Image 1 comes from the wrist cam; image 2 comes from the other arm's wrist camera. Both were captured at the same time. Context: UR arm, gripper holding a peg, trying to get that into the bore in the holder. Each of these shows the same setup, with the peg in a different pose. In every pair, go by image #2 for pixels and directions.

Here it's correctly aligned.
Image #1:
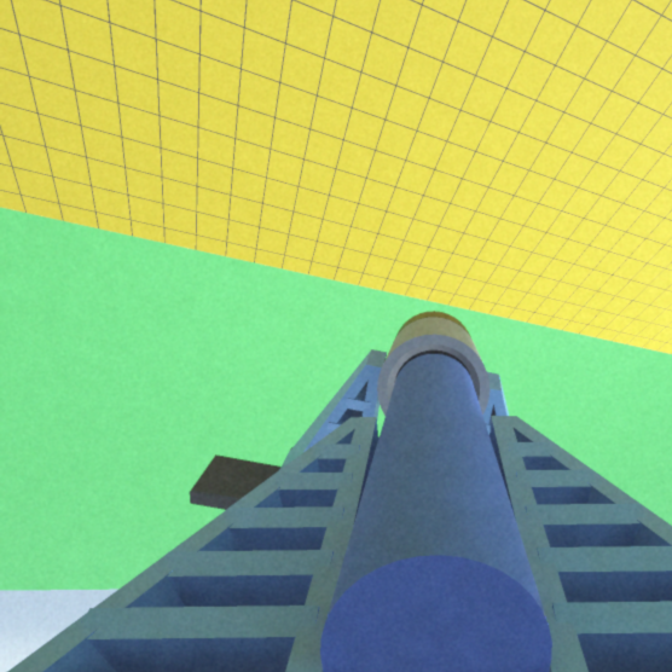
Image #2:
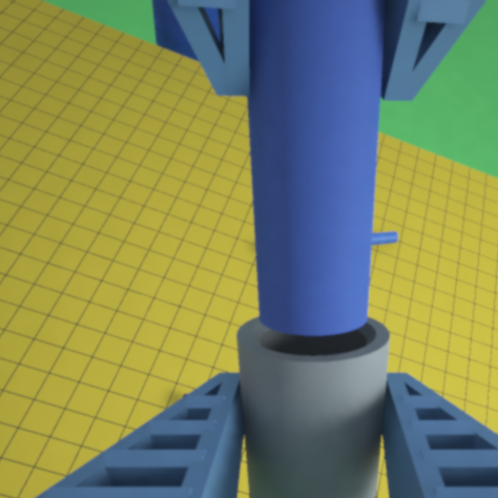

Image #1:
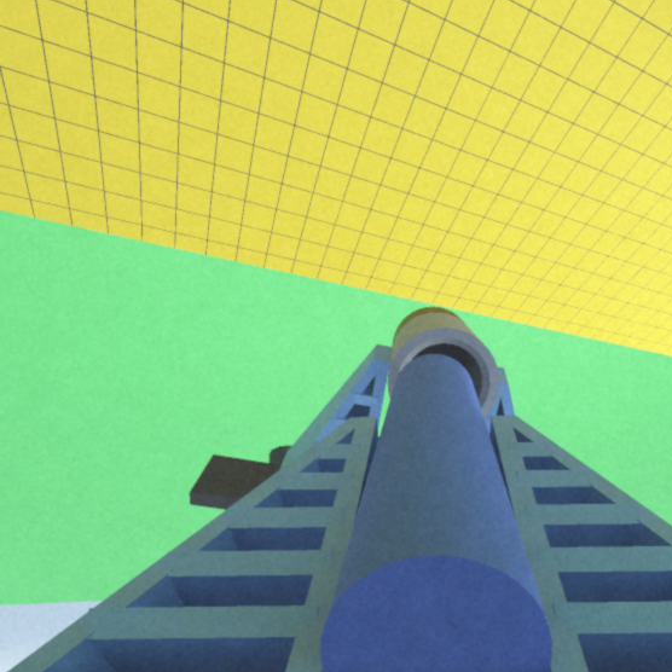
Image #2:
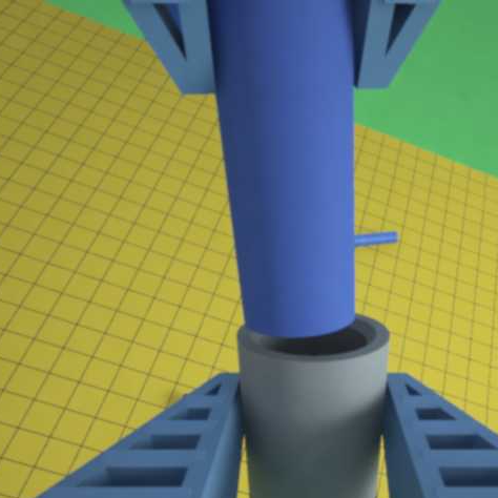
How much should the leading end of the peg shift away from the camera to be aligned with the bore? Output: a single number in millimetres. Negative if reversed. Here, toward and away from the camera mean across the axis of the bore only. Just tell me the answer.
2.0

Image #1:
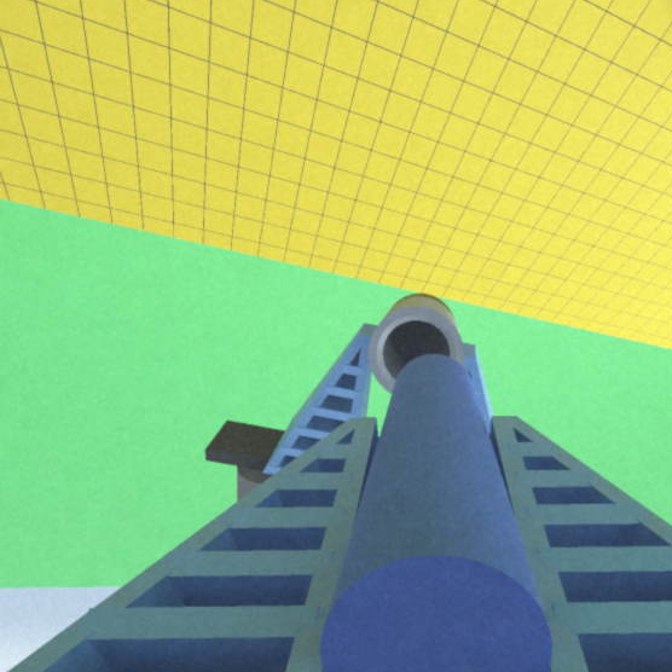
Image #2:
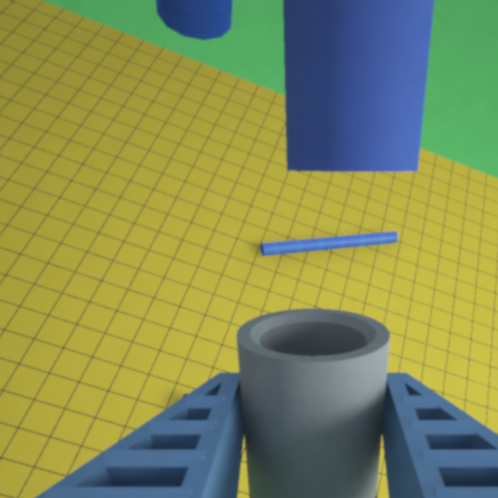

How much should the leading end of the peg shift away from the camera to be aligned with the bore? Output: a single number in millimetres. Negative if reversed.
3.1

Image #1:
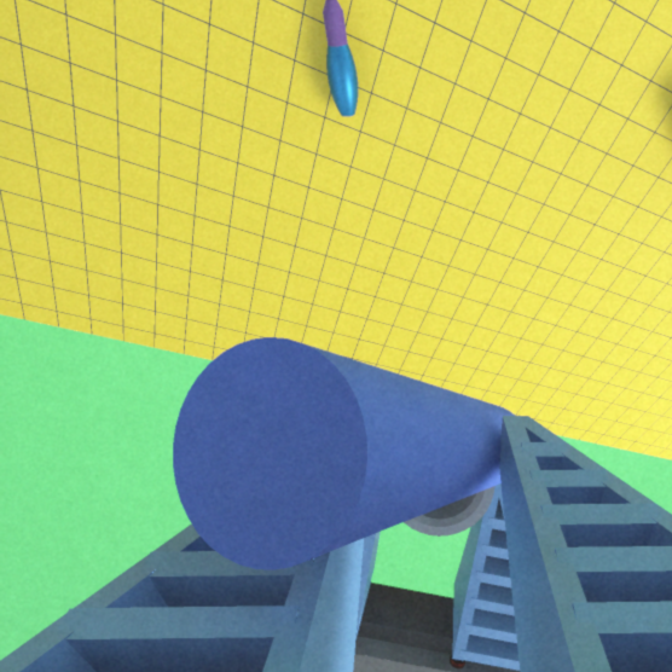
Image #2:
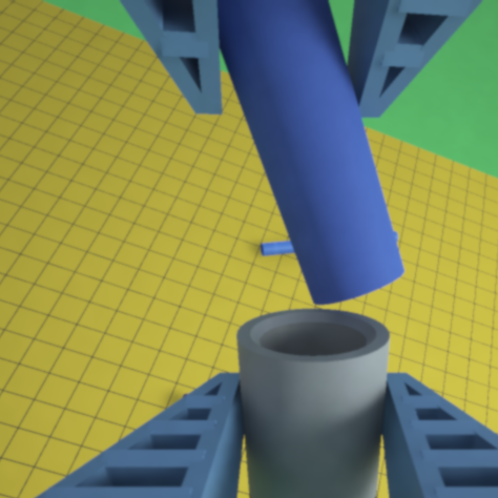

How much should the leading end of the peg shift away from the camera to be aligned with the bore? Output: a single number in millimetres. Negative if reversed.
-13.5

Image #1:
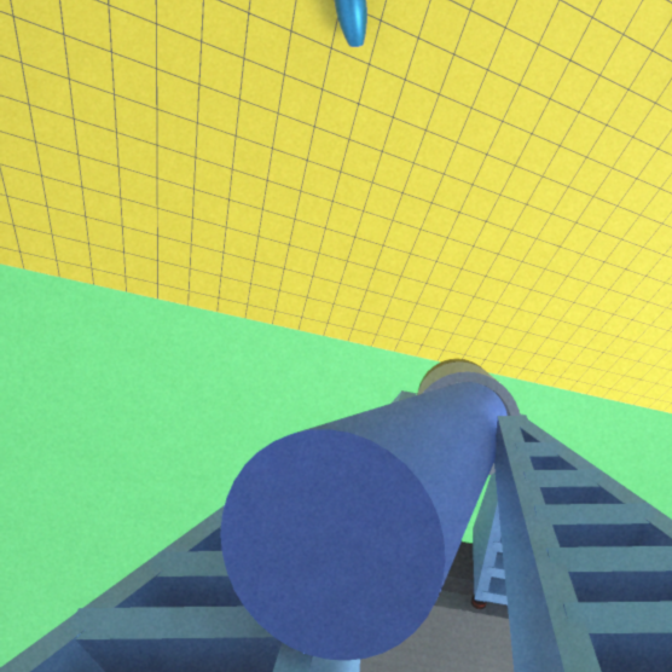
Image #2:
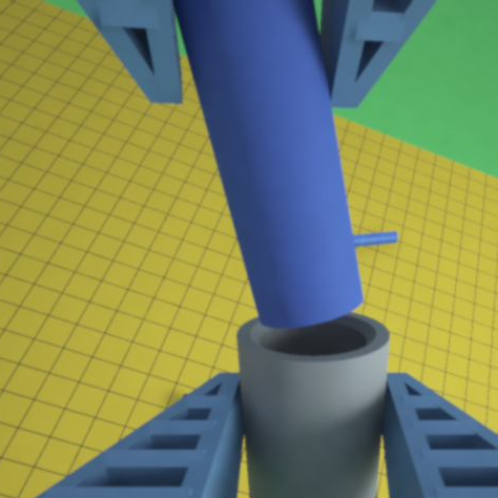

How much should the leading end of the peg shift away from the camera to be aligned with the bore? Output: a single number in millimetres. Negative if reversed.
-2.1
